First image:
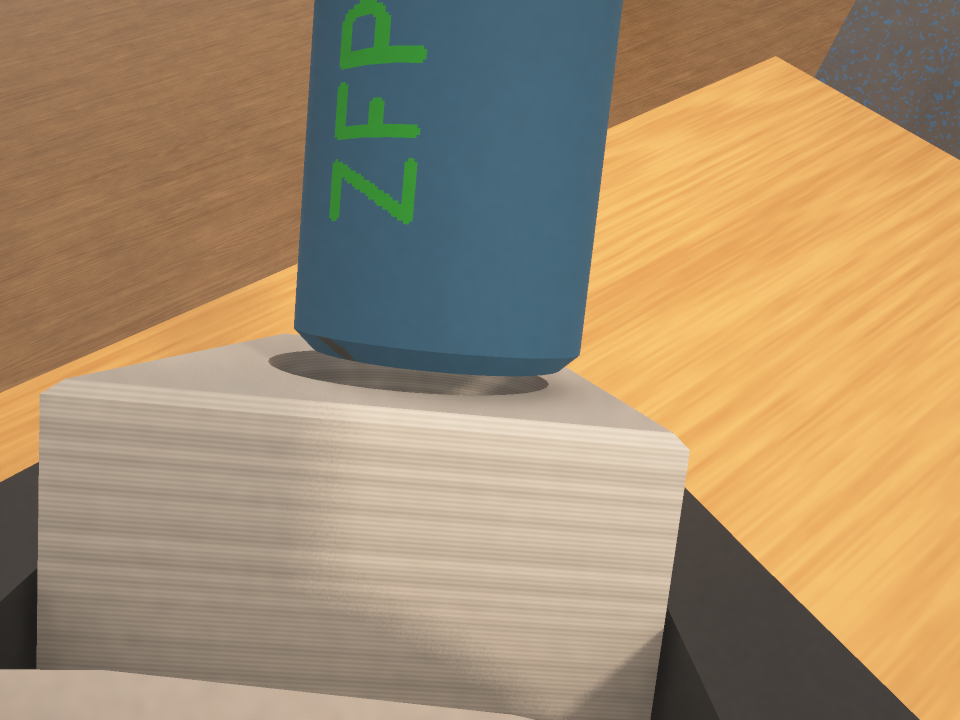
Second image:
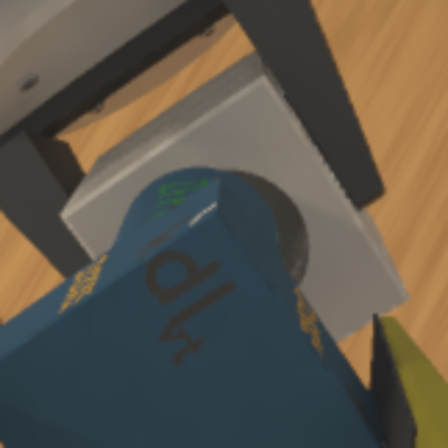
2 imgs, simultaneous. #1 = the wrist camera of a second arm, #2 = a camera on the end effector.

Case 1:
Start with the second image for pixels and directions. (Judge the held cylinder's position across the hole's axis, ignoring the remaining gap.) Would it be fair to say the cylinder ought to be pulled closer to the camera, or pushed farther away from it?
pushed
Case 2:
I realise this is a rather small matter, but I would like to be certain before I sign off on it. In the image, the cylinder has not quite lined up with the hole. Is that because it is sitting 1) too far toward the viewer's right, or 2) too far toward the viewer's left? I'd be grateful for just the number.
2
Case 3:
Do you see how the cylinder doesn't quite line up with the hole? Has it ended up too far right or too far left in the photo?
It's ended up too far left.
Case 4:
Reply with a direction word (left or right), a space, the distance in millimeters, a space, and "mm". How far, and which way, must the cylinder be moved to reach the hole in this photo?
right 5.6 mm
